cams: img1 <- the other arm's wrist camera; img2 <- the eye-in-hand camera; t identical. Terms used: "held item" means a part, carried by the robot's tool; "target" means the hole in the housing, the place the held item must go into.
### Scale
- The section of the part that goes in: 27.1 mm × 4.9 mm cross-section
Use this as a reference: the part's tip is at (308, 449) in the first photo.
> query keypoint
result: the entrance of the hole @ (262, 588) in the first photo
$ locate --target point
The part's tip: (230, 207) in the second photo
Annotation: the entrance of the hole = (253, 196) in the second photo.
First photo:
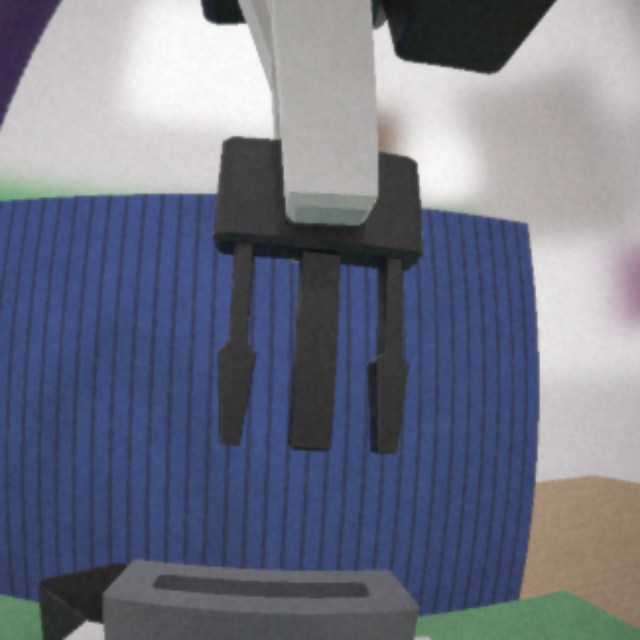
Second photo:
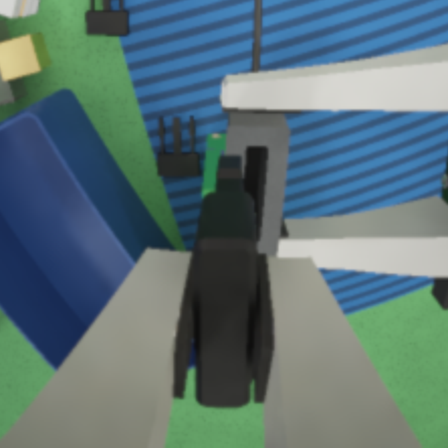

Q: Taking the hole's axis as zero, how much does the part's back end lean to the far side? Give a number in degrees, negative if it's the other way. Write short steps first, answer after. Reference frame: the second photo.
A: Tip at (230, 207)
30 mm back along its center line: (226, 281)
If it were straight, that would be at (225, 286)
The difference has a component of 5.6 px to the near side
At about 4.86 px/mm, that's 5.6 / 4.86 = 1.2 mm
Its back end leans asin(1.2 / 30) = 2° that way, so its tip points to the far side
Final answer: -2
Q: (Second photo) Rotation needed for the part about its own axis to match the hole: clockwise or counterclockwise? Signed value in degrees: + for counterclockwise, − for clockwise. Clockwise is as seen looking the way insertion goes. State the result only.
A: -3
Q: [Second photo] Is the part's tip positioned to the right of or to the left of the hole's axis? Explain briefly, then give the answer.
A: Tip at (230, 207), hole at (253, 196)
Gap along the axis ≈ 18.2 mm
Pushed straight in, it lands at (231, 176)
Its miss has a component of 21.9 px left
Scale that way ≈ 3.98 px/mm
Offset = 21.9 / 3.98 = 5.5 mm
Final answer: left
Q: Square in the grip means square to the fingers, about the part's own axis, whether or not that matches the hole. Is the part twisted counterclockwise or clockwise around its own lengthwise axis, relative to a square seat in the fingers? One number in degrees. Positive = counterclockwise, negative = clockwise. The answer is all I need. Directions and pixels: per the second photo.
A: 3
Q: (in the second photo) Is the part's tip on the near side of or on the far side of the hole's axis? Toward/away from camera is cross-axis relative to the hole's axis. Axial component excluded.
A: near side
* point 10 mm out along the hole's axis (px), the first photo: (266, 515)
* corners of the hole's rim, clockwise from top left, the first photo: (160, 573), (363, 581), (372, 596), (150, 587)
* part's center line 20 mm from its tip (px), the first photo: (317, 306)
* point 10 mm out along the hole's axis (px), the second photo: (254, 213)
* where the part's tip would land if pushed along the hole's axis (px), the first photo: (300, 574)
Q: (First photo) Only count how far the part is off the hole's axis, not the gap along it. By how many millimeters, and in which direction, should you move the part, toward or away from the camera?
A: 6.3 mm toward the camera
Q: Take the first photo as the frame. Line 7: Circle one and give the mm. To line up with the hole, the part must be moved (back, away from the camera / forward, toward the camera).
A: Forward, toward the camera, 6.3 mm
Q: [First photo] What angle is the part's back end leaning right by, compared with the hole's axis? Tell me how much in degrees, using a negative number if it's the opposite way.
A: 2
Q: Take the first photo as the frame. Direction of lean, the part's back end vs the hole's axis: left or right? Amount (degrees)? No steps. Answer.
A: 2° right
